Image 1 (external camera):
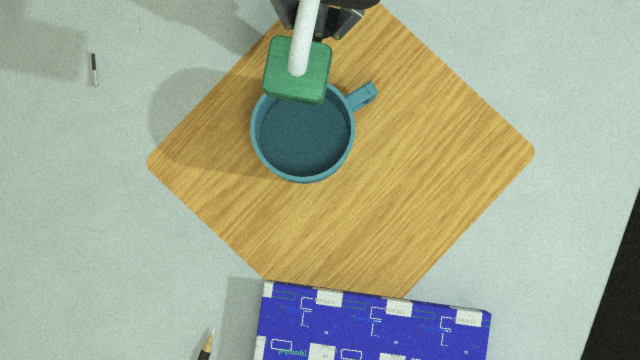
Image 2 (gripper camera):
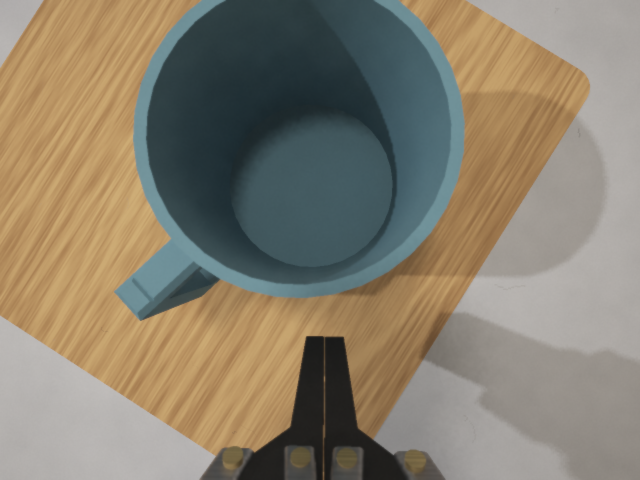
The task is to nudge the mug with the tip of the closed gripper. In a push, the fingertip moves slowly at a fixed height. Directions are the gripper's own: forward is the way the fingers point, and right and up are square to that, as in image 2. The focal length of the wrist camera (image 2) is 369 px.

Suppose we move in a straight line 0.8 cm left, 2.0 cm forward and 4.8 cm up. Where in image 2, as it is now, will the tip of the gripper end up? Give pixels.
(302, 217)

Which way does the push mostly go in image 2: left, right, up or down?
up

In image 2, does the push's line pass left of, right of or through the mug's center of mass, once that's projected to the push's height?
Through it

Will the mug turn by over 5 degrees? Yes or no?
No

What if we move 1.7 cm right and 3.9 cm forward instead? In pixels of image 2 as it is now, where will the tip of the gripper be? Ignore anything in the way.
(363, 306)

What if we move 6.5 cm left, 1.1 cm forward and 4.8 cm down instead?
(175, 432)
